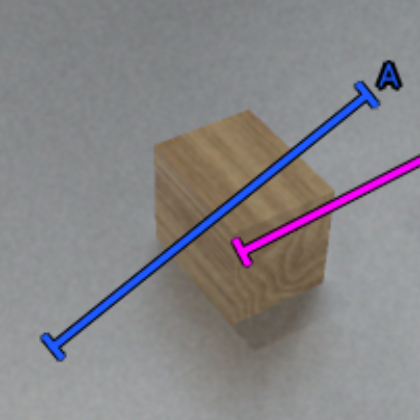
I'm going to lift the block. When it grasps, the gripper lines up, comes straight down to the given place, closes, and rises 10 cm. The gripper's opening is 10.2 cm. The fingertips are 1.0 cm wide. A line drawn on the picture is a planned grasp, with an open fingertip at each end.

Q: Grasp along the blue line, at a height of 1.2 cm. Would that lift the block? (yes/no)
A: yes
